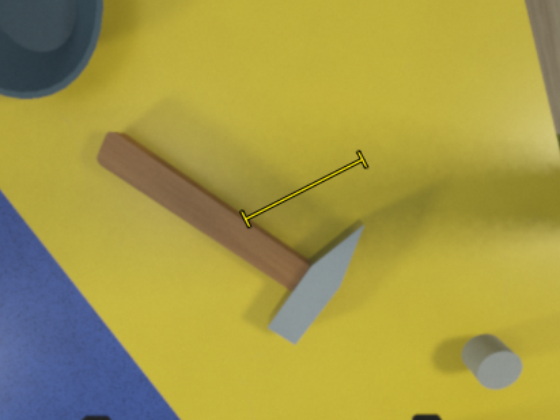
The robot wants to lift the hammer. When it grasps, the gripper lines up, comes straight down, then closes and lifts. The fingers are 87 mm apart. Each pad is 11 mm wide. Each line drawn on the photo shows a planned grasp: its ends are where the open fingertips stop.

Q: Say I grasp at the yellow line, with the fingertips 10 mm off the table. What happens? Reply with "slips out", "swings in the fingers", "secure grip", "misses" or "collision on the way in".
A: collision on the way in
